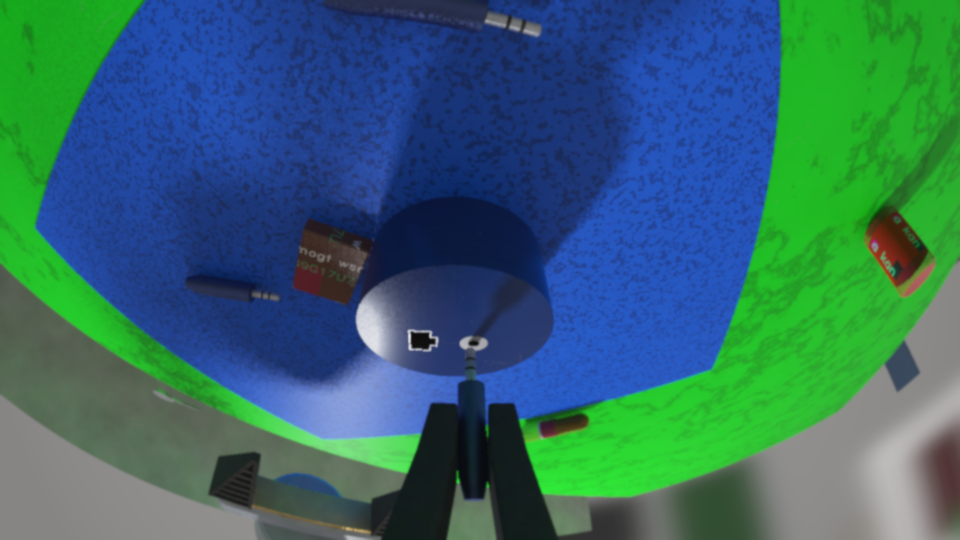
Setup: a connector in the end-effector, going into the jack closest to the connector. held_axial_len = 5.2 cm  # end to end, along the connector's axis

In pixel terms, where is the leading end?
[470, 349]
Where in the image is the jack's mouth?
[473, 343]
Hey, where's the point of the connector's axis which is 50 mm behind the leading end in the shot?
[473, 494]
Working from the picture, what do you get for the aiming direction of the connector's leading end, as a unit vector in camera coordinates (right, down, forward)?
[-0.03, -0.73, 0.68]
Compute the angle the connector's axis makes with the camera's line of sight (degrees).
60 degrees
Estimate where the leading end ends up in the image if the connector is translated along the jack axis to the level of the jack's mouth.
[470, 346]
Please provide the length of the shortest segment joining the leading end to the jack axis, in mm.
2 mm
